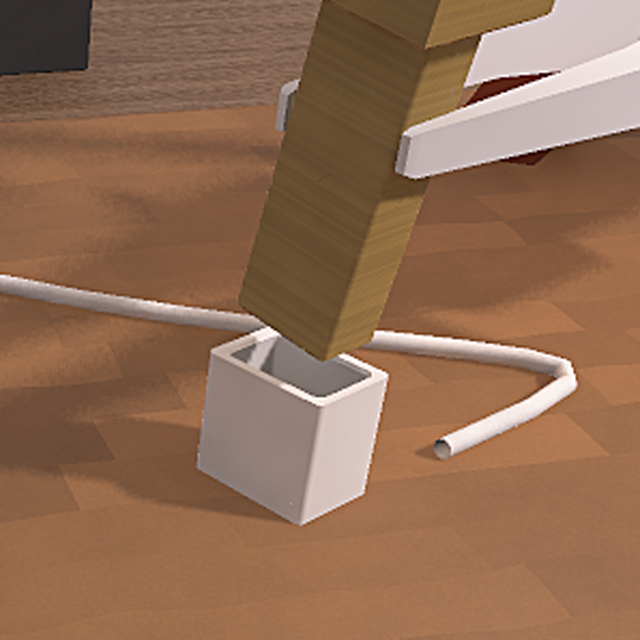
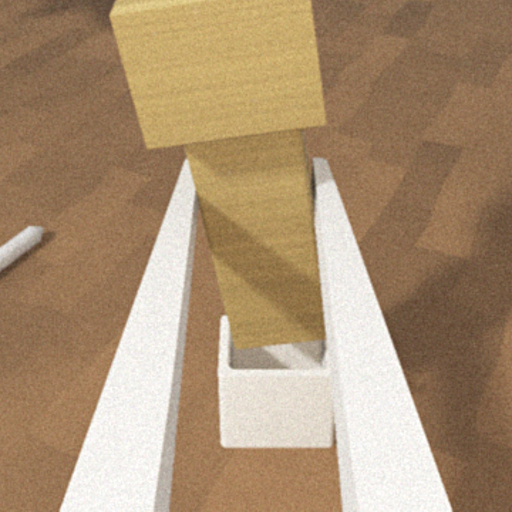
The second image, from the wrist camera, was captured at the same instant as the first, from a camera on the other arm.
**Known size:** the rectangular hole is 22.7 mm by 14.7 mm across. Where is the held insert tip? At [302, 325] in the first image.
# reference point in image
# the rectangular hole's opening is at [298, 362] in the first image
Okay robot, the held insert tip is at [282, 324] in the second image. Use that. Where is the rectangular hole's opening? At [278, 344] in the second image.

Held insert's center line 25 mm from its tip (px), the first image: [341, 202]
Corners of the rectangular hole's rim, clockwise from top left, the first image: [227, 351], [278, 330], [371, 374], [319, 397]
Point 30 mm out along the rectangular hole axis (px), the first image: [324, 208]
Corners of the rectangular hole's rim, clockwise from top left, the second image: [231, 322], [323, 322], [327, 367], [229, 367]
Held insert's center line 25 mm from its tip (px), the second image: [266, 242]
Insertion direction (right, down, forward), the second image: [0.00, 0.84, 0.55]
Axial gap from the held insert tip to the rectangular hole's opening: 7 mm
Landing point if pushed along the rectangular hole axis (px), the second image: [282, 346]
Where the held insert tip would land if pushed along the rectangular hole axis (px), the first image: [296, 360]
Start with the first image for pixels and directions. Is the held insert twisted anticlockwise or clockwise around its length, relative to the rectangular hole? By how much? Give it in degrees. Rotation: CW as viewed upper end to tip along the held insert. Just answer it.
0.0 degrees
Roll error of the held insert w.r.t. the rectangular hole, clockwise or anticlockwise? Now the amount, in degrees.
0.0 degrees
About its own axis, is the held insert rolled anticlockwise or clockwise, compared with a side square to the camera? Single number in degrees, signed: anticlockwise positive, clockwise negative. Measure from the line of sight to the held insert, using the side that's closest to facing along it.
-33.1
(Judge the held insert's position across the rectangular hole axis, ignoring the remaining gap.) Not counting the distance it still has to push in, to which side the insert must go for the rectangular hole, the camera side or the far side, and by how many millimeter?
To the camera side, 1 mm.
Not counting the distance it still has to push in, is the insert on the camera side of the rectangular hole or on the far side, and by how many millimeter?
On the far side, 1 mm.
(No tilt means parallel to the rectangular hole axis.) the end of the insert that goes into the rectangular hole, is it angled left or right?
left
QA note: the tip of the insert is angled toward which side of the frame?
Left
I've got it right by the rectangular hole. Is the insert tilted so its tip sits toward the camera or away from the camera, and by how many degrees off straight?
Tip away from the camera, 5.4°
